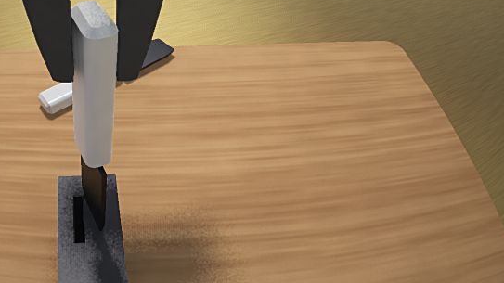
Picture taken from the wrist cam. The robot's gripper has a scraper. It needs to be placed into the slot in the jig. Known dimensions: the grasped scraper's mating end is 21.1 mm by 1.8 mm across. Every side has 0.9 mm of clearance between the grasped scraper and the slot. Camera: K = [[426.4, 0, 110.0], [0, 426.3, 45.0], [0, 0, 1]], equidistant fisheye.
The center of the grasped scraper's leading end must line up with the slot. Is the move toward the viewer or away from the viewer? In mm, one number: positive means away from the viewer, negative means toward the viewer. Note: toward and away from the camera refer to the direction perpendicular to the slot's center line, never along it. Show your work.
Tip at (93, 214), slot at (78, 218)
Gap along the axis ≈ 0.5 mm
Pushed straight in, it lands at (93, 214)
Its miss has a component of 2.7 px away from the viewer
Scale that way ≈ 2.02 px/mm
Offset = 2.7 / 2.02 = 1.3 mm
Final answer: -1.3
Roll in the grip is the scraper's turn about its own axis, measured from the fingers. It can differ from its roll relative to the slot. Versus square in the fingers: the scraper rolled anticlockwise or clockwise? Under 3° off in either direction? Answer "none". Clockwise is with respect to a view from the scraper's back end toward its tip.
anticlockwise
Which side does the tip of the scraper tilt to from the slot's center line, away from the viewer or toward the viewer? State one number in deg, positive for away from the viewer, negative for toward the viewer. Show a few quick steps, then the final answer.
If it were straight, the scraper would be seen about 32° from end-on
It's seen about 30° from end-on
Its back end leans 32 - 30 = 2° toward the viewer, so its tip points away from the viewer
Final answer: 2
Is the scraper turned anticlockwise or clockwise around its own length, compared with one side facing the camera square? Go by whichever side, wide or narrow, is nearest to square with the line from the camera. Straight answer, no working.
anticlockwise
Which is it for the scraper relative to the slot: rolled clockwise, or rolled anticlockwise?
anticlockwise
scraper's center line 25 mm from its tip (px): (92, 180)
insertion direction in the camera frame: [-0.01, 0.82, 0.58]
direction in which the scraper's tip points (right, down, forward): [-0.03, 0.79, 0.61]
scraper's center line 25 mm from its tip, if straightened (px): (91, 178)
